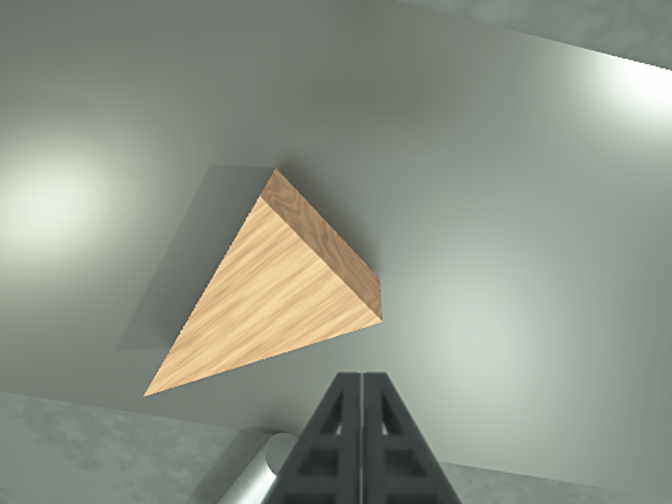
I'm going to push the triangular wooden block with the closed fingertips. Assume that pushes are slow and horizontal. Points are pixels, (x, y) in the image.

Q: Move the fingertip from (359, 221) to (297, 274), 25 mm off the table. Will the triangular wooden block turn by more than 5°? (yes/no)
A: no
